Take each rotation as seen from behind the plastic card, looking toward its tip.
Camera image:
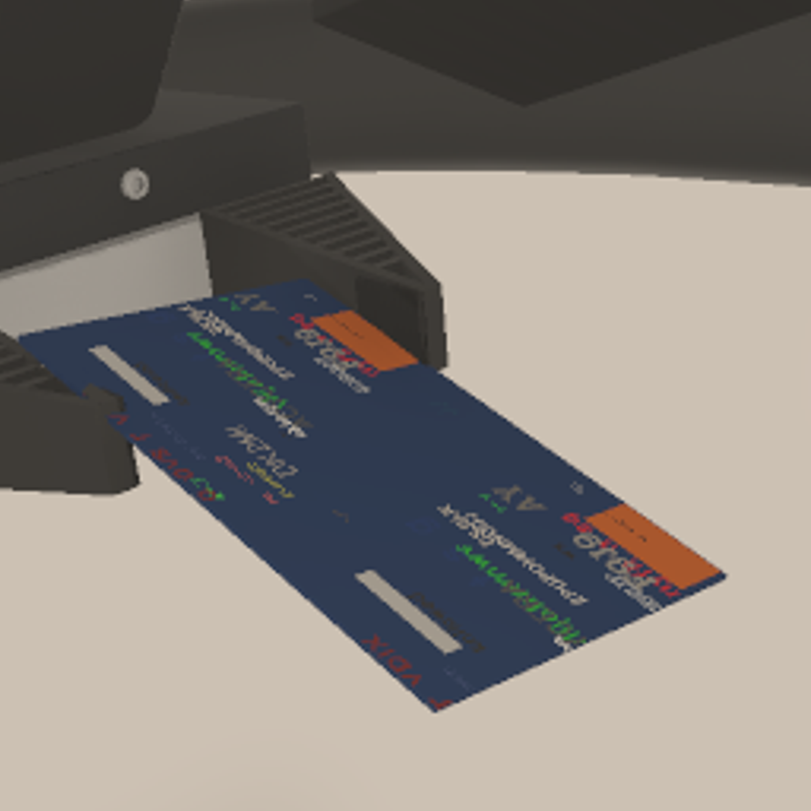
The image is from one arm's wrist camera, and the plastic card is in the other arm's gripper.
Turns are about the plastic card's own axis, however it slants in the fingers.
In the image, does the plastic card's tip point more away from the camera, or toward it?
Toward
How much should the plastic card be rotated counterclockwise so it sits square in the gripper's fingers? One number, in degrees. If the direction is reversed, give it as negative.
-10
